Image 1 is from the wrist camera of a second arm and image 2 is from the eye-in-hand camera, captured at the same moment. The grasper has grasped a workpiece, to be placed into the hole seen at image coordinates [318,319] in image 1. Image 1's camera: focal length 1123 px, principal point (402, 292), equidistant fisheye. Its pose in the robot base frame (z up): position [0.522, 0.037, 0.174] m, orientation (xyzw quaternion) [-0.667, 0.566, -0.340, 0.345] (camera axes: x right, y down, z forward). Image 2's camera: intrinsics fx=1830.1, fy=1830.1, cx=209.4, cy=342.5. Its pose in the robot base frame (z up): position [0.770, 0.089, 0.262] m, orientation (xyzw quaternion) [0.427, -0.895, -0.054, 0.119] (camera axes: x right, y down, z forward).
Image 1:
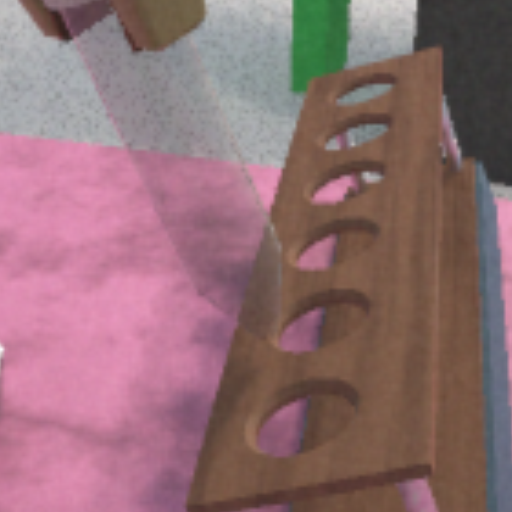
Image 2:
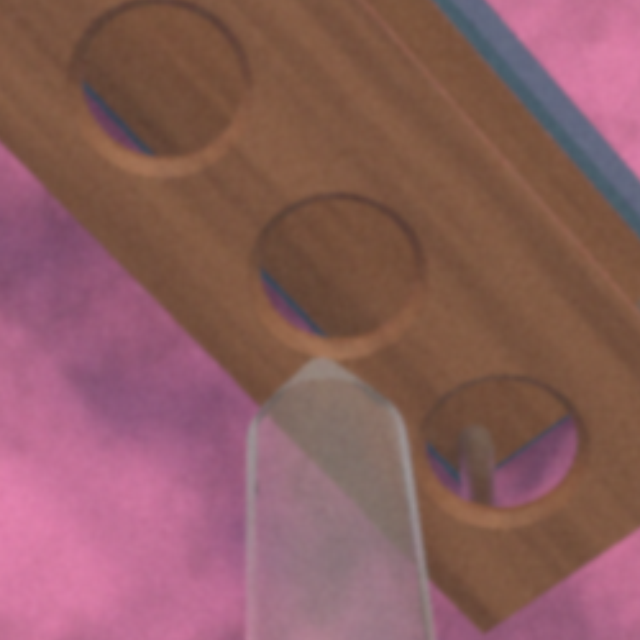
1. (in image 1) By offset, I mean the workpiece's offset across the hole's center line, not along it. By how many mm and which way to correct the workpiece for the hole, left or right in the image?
10.5 mm right
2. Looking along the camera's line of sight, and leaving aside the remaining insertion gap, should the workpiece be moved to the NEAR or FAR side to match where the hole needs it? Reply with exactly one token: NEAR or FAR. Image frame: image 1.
FAR
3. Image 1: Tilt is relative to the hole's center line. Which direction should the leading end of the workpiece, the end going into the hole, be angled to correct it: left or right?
left
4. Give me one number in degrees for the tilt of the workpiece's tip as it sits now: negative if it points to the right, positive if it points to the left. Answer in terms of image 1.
-2°
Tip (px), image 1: (267, 332)
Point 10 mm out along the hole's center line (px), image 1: (303, 278)
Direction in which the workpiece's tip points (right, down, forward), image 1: [0.28, 0.76, 0.58]
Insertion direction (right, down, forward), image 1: [0.27, 0.82, 0.50]
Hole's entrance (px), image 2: (337, 277)
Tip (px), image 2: (321, 373)
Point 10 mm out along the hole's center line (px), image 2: (335, 310)
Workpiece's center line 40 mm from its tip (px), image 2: (335, 569)
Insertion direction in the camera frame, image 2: [0.08, -0.42, 0.90]
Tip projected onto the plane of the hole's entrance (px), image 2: (322, 360)
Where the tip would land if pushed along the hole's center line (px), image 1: (274, 348)
